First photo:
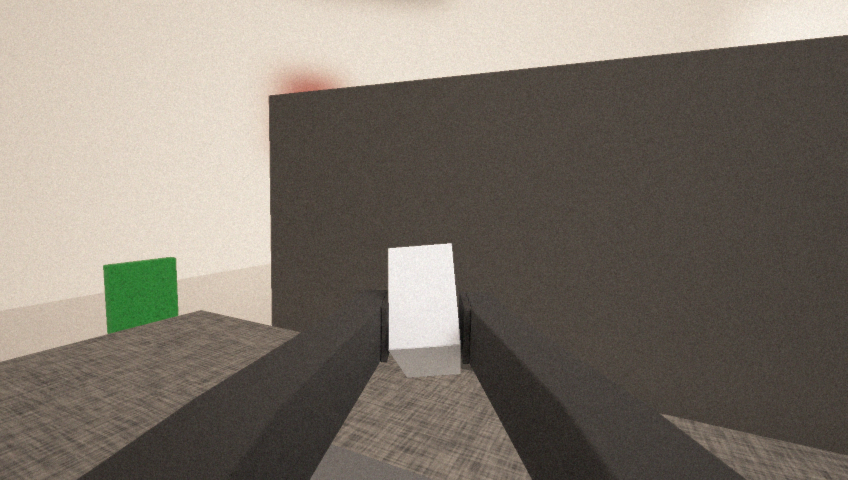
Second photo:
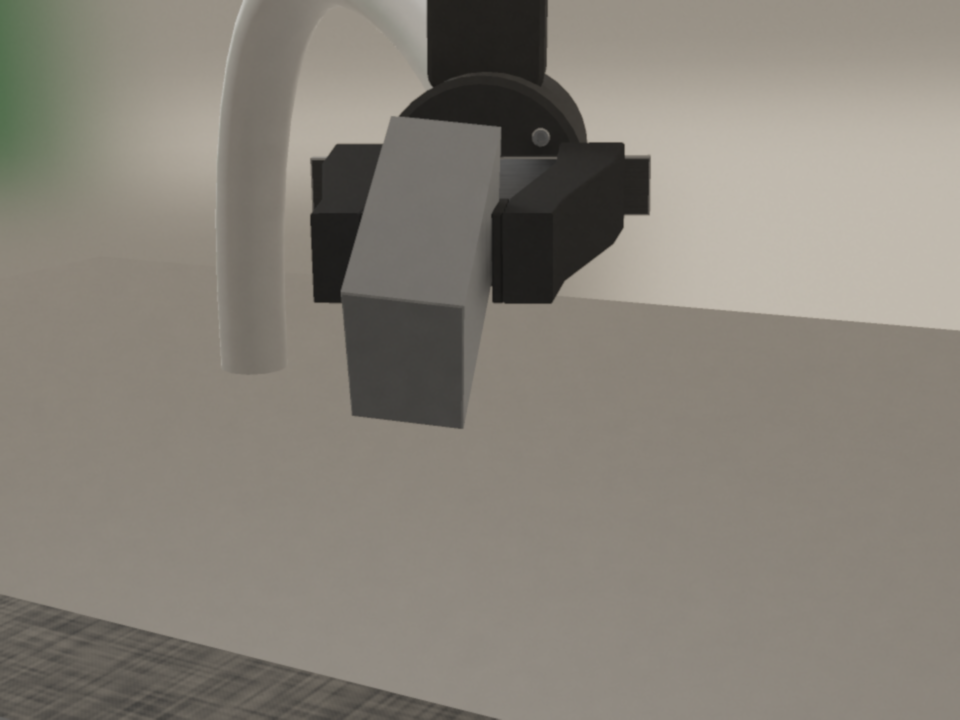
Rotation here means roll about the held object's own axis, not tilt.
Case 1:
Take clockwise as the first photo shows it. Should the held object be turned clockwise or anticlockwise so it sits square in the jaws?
Clockwise
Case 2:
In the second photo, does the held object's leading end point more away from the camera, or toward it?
Toward
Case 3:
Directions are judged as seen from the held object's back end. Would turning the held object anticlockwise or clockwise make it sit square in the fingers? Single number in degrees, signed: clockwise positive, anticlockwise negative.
4
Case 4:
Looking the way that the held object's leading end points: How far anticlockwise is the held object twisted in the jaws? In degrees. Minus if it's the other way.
4
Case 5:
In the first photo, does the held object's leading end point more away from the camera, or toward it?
Away
